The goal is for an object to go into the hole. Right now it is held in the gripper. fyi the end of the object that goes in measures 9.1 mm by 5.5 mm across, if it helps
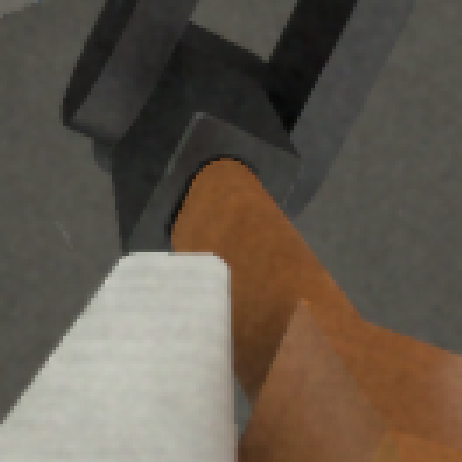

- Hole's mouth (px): [214, 211]
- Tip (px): [214, 213]
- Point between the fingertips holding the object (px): [351, 351]
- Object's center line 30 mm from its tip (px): [332, 404]
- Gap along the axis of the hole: 6.6 mm
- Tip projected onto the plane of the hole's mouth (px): [204, 183]

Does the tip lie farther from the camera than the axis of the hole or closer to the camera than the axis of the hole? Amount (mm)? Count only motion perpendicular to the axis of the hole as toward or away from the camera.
Closer, 2.5 mm

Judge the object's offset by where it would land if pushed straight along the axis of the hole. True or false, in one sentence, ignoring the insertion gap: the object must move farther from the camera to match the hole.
True, it must move farther from the camera.

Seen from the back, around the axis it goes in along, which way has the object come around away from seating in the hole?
Counterclockwise

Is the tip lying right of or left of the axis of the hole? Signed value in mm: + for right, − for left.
-0.1

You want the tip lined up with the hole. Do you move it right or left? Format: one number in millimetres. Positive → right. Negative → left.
0.1

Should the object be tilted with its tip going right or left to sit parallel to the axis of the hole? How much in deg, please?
Right, 6°

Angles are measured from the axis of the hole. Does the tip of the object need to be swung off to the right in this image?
Yes.

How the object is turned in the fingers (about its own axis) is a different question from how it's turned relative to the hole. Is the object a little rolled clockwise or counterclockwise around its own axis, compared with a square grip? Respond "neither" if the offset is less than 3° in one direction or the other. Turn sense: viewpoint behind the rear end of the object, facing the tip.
Clockwise
